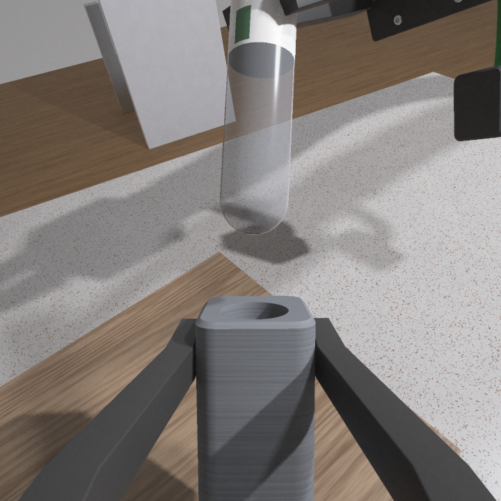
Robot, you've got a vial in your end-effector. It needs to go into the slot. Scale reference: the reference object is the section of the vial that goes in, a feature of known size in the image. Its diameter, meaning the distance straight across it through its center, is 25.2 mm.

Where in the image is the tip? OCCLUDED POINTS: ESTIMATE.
[252, 234]
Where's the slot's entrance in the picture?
[254, 310]
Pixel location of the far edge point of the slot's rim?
[254, 302]
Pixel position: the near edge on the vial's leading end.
[252, 233]
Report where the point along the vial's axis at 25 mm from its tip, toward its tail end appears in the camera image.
[255, 167]
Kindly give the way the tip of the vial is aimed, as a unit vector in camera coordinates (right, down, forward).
[-0.05, 1.00, -0.07]
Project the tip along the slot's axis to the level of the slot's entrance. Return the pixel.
[252, 311]
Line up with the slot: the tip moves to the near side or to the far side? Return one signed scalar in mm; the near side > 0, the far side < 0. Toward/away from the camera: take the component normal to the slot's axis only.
-2.7
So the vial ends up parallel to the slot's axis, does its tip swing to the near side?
no
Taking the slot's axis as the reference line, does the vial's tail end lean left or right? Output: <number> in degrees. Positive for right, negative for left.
+3.3
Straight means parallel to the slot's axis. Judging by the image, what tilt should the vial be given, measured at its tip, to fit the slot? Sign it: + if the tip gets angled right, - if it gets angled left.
3.3°
